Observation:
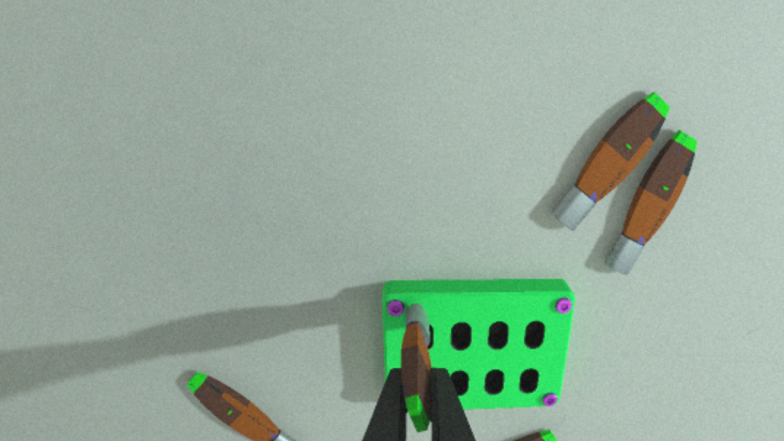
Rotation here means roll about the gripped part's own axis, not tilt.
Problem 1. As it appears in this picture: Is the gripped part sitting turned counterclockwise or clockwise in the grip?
Counterclockwise

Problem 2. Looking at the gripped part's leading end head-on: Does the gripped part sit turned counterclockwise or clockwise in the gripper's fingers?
Clockwise

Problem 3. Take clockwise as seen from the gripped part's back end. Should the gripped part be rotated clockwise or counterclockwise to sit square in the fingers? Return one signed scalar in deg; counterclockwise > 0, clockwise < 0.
-19

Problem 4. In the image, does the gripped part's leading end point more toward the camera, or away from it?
Away
